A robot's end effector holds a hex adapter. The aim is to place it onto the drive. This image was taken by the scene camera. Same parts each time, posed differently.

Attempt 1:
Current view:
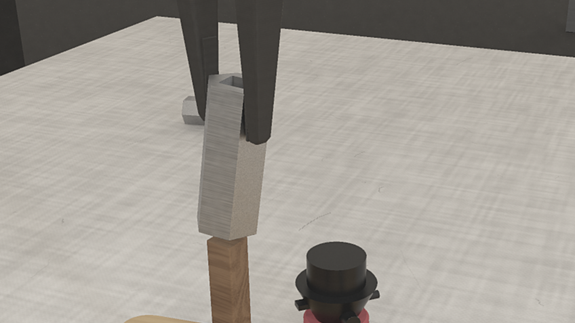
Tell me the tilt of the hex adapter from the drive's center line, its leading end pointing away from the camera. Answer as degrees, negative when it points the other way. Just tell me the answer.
-0.1

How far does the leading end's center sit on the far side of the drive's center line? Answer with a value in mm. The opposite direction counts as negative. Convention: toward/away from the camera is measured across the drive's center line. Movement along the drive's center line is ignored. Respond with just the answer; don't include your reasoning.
0.0

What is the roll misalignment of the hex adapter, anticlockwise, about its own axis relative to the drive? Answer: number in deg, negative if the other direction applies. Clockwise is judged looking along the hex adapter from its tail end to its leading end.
13.0

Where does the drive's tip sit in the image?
[227, 238]

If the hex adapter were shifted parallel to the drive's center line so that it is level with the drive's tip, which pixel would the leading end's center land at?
[227, 238]

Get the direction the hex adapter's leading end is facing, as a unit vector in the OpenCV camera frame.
[-0.14, 0.91, 0.39]

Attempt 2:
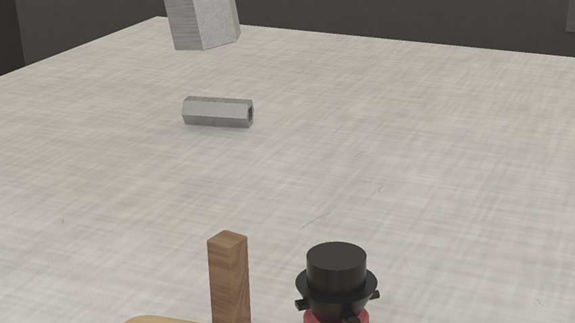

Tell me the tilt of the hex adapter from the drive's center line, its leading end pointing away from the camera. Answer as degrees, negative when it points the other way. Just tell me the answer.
-2.0

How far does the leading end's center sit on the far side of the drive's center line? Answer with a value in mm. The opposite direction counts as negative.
1.7

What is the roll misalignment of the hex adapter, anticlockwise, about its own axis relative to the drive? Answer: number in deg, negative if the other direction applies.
1.6

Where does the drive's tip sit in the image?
[227, 238]

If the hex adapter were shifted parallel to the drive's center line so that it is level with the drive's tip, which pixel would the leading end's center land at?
[220, 236]

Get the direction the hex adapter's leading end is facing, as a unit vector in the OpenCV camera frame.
[0.14, 0.91, 0.40]

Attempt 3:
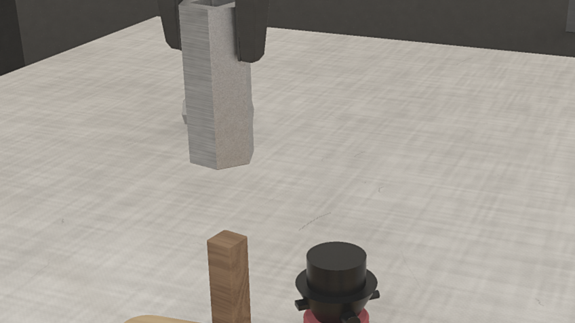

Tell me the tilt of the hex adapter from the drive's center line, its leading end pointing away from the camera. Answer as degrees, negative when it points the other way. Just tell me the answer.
0.0

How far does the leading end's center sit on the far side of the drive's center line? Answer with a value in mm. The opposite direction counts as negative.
0.0

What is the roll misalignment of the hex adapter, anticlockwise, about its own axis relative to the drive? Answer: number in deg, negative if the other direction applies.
0.0

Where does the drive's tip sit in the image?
[227, 238]

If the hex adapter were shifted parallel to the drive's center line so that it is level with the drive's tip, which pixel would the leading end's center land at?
[227, 238]

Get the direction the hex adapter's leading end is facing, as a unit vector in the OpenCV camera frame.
[0.00, 0.91, 0.41]

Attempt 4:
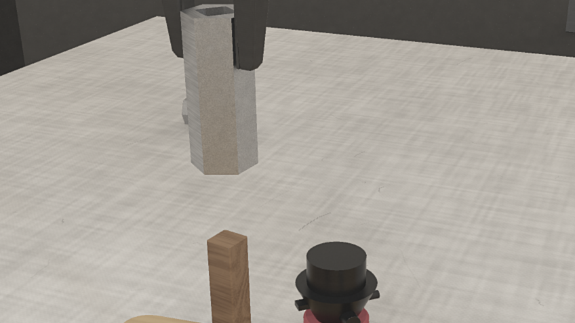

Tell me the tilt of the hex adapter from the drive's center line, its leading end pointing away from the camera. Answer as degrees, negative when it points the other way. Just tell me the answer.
0.0

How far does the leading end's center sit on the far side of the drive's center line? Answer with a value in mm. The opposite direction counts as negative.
2.7

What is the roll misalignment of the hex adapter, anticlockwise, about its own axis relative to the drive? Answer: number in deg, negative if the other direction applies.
-27.8

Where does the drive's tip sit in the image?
[227, 238]

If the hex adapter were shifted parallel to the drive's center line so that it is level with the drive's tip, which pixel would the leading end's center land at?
[228, 234]

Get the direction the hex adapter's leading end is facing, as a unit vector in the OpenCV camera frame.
[0.00, 0.91, 0.41]

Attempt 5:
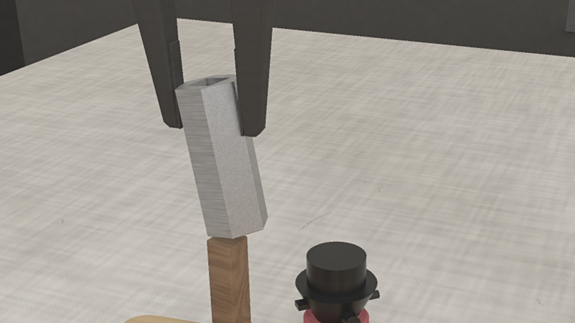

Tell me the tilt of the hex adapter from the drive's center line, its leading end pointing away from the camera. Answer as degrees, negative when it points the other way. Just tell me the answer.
-6.7

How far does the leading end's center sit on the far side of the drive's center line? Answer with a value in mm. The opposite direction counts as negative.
0.7

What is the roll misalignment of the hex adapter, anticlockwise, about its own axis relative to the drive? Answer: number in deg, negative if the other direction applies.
-1.2

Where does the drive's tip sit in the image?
[227, 238]

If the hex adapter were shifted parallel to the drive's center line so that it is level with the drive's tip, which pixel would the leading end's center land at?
[238, 237]

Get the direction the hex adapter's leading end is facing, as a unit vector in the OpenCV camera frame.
[0.16, 0.93, 0.32]

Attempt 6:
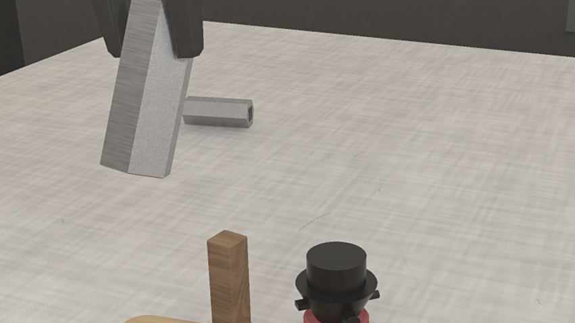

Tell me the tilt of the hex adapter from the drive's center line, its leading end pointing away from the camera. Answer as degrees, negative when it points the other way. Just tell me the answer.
-15.0

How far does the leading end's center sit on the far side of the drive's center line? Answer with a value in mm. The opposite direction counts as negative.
-14.1

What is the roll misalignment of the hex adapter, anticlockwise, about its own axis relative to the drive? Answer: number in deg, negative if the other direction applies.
1.2

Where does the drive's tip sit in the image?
[227, 238]

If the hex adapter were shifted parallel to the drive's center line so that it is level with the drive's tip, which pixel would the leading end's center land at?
[145, 267]

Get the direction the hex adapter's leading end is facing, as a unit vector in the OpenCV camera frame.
[-0.22, 0.97, 0.11]
